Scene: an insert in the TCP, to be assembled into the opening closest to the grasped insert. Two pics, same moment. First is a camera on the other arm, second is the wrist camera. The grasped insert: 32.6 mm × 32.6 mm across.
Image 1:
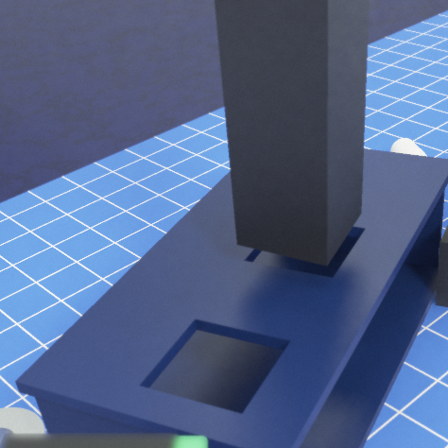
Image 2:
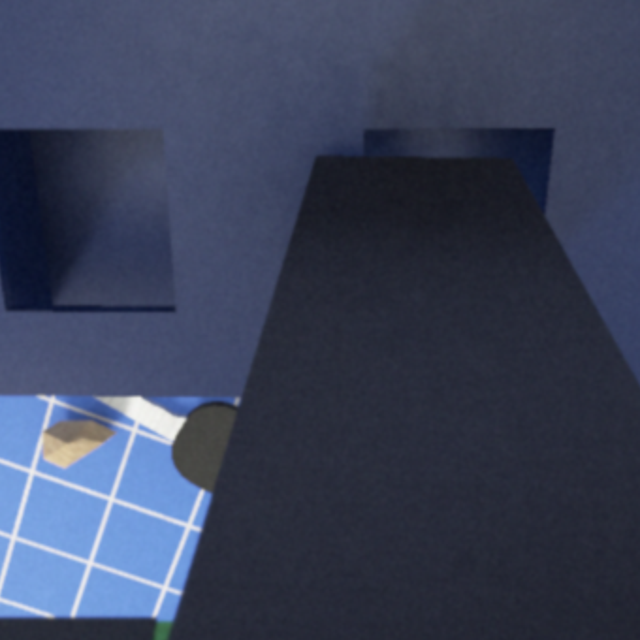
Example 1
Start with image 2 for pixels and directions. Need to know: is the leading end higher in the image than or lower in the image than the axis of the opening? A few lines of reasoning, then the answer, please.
Leading end at (407, 253), opening at (452, 225)
Gap along the axis ≈ 12.0 mm
Pushed straight in, it lands at (403, 237)
Its miss has a component of 12.6 px toward the bottom of the picture
Scale that way ≈ 5.45 px/mm
Offset = 12.6 / 5.45 = 2.3 mm
=> lower

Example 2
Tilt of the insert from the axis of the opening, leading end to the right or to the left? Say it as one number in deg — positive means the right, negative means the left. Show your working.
Leading end at (407, 253)
50 mm back along its center line: (416, 367)
If it were straight, that would be at (435, 348)
The difference has a component of 17.9 px to the left
At about 7.78 px/mm, that's 17.9 / 7.78 = 2.3 mm
Its back end leans asin(2.3 / 50) = 3° that way, so its leading end points to the right
=> +3

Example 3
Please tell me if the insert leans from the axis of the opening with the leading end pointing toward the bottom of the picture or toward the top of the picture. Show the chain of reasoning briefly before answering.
Leading end at (407, 253)
50 mm back along its center line: (416, 367)
If it were straight, that would be at (435, 348)
The difference has a component of 19.8 px toward the bottom of the picture
At about 7.39 px/mm, that's 19.8 / 7.39 = 2.7 mm
Its back end leans asin(2.7 / 50) = 3° that way, so its leading end points toward the top of the picture
=> up
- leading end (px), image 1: (300, 228)
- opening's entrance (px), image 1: (306, 244)
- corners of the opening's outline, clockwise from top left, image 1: (282, 214), (365, 228), (332, 277), (243, 260)
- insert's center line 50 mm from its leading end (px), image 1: (297, 90)
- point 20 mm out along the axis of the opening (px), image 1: (303, 195)
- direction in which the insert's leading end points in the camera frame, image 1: [0.05, 0.74, 0.67]
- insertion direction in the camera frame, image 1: [0.08, 0.78, 0.62]
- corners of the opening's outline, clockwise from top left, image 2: (363, 128), (555, 128), (533, 314), (359, 313)
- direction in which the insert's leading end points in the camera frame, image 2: [0.08, -0.51, 0.85]
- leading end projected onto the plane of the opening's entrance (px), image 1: (302, 258)
